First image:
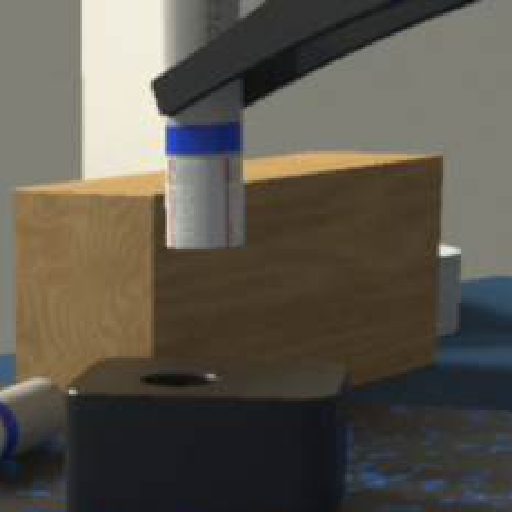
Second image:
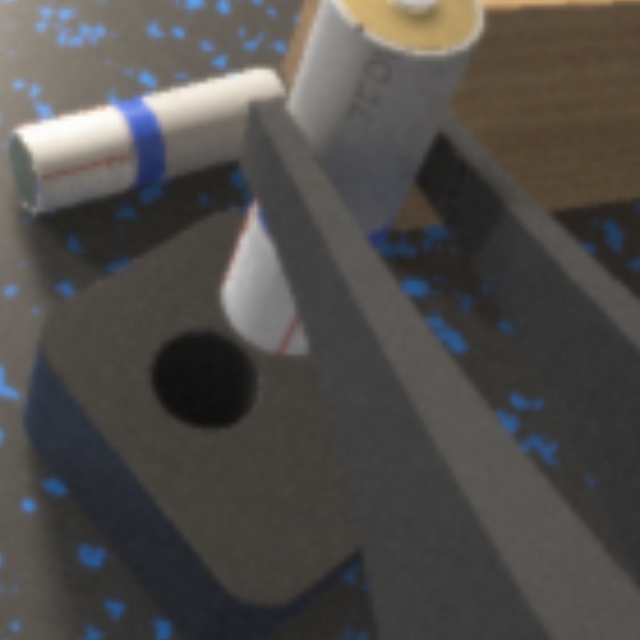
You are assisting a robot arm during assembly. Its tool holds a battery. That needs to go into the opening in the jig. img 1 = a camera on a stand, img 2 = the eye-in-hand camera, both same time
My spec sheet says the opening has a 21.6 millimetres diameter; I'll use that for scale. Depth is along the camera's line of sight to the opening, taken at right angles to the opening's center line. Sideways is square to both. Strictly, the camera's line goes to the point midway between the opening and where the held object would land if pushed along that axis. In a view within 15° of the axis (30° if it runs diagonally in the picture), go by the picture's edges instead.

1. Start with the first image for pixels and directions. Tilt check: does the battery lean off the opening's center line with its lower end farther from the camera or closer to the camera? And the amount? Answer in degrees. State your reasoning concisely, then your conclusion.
If it were straight, the battery would be seen about 84° from end-on
It's seen about 84° from end-on
Its top leans 84 - 84 = 0°
Final answer: 0°

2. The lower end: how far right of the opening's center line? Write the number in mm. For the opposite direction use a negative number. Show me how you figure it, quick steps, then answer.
Lower end at (205, 245), opening at (179, 379)
Gap along the axis ≈ 37.5 mm
Pushed straight in, it lands at (204, 379)
Its miss has a component of 24.9 px right
Scale that way ≈ 3.58 px/mm
Offset = 24.9 / 3.58 = 7.0 mm
Final answer: +7.0
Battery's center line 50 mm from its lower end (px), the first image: (202, 59)
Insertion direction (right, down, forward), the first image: [0.03, 0.97, 0.26]
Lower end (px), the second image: (282, 302)
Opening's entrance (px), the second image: (207, 379)
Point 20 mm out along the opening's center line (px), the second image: (230, 327)
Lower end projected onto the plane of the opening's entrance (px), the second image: (231, 403)

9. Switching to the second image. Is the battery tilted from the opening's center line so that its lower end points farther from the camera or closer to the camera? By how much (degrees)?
Closer, 1°
